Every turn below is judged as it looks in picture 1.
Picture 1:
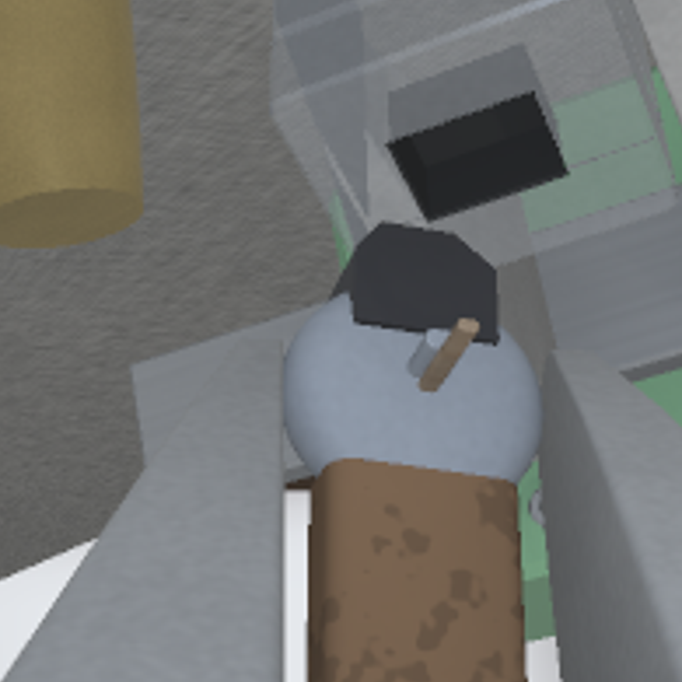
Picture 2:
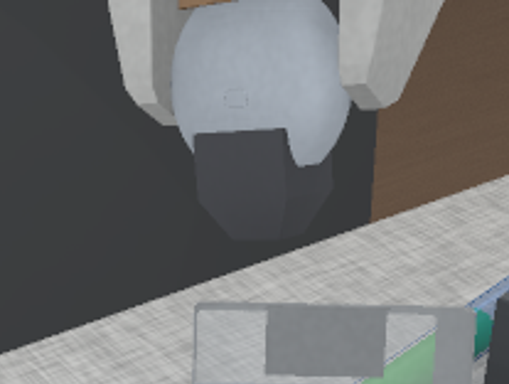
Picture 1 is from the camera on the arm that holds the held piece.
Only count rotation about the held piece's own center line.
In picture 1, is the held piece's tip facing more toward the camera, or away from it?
Away
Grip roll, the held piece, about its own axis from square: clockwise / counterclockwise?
Clockwise
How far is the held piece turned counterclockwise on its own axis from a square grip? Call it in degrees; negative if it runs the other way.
-12
